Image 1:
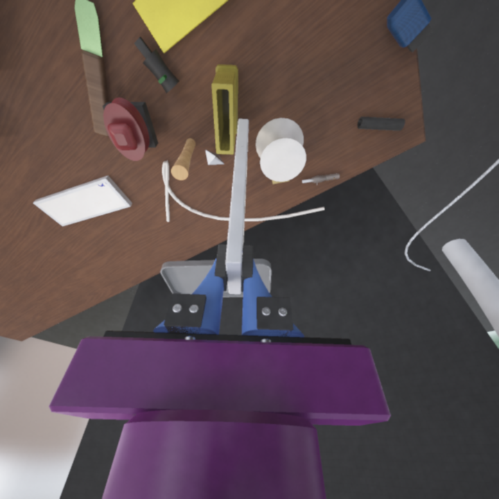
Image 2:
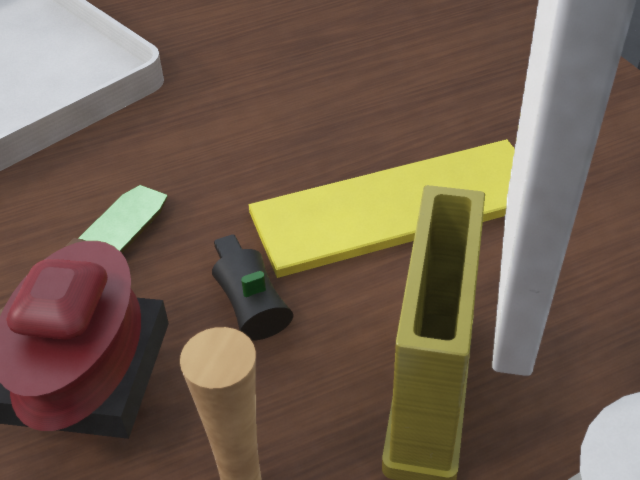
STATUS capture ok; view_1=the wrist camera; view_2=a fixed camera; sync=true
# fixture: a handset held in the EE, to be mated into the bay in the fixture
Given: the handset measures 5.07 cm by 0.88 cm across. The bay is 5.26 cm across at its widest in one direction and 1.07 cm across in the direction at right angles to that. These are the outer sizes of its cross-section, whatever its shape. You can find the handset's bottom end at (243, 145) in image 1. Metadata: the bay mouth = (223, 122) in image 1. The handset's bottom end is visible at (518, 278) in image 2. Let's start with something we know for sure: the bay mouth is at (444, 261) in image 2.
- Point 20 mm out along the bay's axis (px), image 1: (222, 131)
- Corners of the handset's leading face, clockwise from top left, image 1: (238, 119), (248, 119), (246, 167), (238, 167)
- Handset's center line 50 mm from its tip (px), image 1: (240, 183)
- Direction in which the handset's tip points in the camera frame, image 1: [0.03, -0.86, 0.51]
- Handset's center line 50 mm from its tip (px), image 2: (547, 141)
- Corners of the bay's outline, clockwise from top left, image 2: (434, 193), (472, 197), (455, 341), (411, 335)
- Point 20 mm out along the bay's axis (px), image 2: (450, 206)
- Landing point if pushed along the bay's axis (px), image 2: (511, 312)
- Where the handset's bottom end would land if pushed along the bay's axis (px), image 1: (243, 139)
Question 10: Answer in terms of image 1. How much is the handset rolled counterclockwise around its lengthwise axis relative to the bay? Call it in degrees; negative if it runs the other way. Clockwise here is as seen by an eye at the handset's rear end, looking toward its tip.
0
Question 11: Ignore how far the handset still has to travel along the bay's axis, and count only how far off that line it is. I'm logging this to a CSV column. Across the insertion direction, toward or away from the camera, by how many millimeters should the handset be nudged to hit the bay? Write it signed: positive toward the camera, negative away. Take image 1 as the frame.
12
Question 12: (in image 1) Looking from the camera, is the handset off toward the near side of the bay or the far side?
Far side
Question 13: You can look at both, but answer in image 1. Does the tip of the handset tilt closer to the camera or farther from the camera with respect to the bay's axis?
Closer
